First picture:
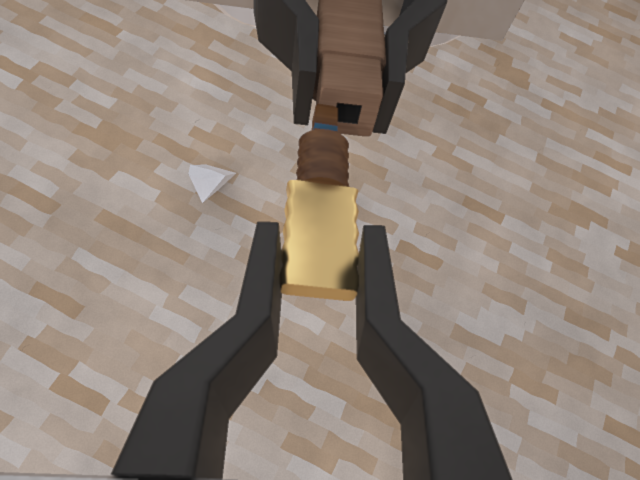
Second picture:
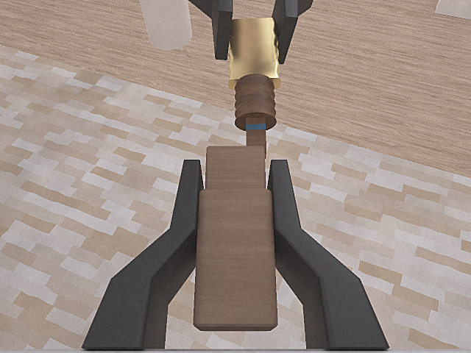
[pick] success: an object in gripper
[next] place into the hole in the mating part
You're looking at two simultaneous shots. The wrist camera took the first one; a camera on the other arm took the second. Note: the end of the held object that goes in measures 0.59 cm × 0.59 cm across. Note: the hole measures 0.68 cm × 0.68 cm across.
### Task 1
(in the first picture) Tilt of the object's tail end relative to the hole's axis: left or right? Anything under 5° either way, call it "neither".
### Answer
neither
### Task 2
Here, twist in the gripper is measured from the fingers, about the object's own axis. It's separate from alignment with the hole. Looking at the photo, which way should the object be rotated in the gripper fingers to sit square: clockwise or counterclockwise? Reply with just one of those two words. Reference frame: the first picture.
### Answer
counterclockwise
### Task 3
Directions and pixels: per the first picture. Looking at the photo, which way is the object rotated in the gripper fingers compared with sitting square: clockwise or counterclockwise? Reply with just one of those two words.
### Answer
clockwise
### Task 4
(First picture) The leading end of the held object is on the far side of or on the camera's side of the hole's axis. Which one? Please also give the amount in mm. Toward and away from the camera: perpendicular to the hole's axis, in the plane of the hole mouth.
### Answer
camera's side, 1 mm
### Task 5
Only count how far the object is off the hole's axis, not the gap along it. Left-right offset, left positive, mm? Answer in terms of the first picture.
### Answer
6 mm
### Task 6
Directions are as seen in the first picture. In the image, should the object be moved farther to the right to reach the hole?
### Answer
Yes
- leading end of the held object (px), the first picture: (324, 110)
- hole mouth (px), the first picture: (347, 113)
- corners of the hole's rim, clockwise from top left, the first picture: (337, 102), (362, 105), (357, 124), (333, 121)
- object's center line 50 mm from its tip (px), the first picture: (319, 269)
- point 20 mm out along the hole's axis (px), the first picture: (347, 168)
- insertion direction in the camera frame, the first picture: [0.03, -0.83, 0.55]
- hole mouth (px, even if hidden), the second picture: (235, 159)
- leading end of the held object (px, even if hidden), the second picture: (256, 158)
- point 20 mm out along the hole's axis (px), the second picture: (235, 104)
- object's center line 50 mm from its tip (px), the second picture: (253, 35)
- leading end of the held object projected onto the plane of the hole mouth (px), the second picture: (256, 158)
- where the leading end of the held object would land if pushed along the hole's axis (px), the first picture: (324, 110)
